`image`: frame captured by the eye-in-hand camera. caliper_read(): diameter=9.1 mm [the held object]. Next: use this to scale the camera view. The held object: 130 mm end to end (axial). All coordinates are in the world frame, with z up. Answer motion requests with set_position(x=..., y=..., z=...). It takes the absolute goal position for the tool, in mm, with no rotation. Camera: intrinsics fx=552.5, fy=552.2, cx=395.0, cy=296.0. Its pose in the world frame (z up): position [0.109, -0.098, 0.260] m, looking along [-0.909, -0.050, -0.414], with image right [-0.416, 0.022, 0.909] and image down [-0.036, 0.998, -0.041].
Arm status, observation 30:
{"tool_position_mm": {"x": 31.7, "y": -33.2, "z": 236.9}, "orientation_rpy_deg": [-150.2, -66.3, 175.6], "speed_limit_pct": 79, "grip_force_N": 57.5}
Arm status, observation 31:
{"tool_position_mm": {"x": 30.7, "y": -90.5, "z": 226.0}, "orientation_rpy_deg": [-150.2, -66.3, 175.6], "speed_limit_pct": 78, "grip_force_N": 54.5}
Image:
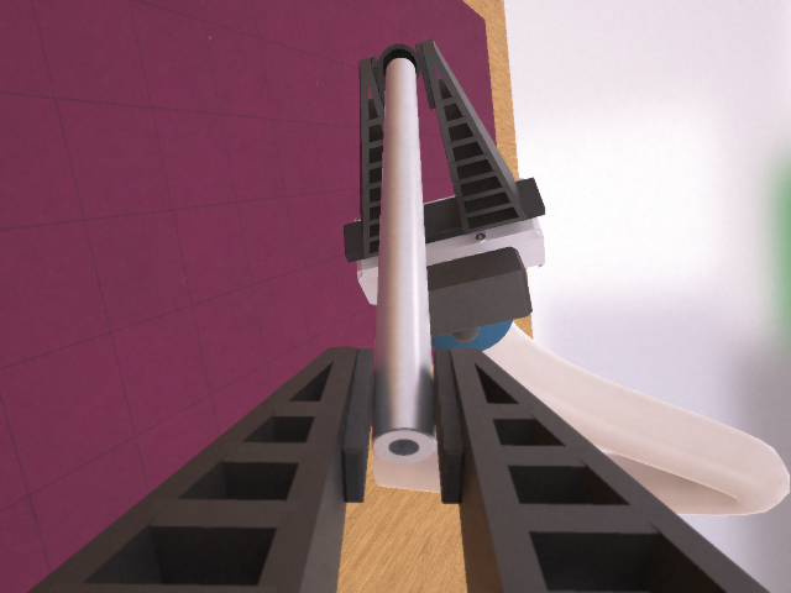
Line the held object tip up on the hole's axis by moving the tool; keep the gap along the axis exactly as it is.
set_position(x=31.5, y=-91.8, z=225.6)
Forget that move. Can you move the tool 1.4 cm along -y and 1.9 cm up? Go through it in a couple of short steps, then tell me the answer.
Now at {"x": 30.7, "y": -90.5, "z": 226.0}
Move by {"x": 0.0, "y": -14.0, "z": 19.0}
x: 30.7 + 0.0 = 30.7
y: -90.5 - 14.0 = -104.5
z: 226.0 + 19.0 = 245.0
Answer: set_position(x=30.7, y=-104.5, z=245.0)
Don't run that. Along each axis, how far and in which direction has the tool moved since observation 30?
{"x": -1.0, "y": -57.3, "z": -10.9}
